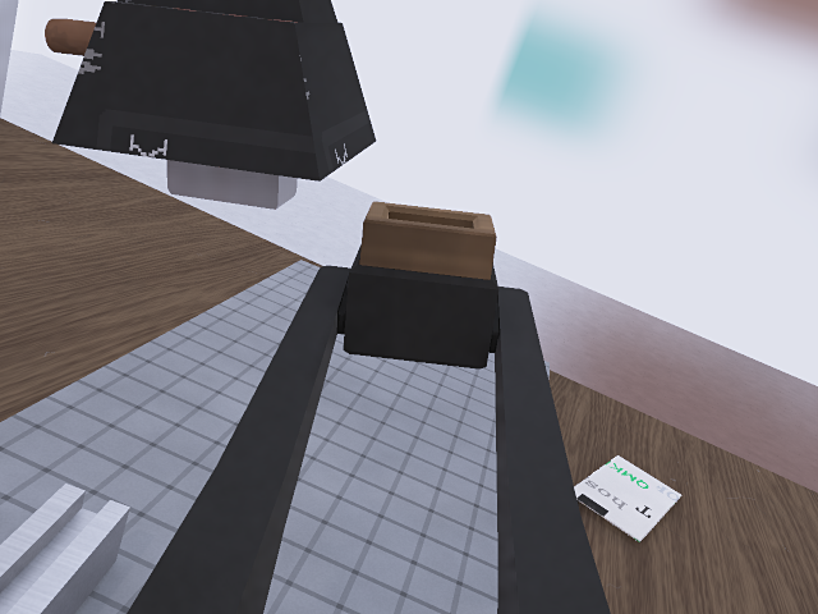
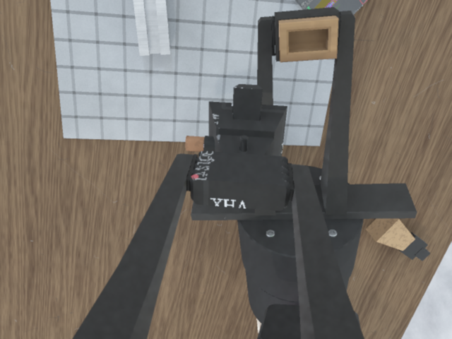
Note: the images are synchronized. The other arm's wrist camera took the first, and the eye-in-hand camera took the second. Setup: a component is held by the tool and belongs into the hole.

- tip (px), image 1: (233, 195)
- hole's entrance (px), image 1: (431, 216)
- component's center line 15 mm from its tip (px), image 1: (234, 71)
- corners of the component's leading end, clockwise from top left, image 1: (171, 194), (195, 182), (293, 197), (275, 209)
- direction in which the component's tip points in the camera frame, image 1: [-0.10, 0.92, 0.39]
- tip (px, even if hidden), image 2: (246, 128)
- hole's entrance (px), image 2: (308, 41)
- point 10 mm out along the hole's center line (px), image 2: (311, 46)
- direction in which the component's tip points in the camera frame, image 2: [0.10, -0.51, 0.86]
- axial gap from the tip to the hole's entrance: 7 mm
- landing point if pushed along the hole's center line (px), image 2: (247, 122)
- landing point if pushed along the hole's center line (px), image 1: (232, 251)
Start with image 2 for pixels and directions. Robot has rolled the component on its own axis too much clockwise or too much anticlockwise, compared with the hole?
clockwise
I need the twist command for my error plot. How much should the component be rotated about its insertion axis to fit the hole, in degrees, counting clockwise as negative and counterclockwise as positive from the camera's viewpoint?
7°
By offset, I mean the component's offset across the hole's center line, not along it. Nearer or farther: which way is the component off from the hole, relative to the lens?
Farther
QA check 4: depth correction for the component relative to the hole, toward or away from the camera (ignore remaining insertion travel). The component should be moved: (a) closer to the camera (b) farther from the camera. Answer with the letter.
a
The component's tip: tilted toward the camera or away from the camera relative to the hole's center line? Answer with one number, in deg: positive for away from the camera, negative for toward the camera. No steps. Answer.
-2
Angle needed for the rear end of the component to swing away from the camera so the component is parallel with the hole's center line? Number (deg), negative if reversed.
-2
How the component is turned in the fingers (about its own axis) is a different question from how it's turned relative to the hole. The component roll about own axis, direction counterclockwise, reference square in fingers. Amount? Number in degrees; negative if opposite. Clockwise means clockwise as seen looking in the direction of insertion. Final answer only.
2
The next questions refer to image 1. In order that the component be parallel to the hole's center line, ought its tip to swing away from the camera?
no
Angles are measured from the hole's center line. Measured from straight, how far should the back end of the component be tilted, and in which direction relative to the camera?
2°, away from the camera
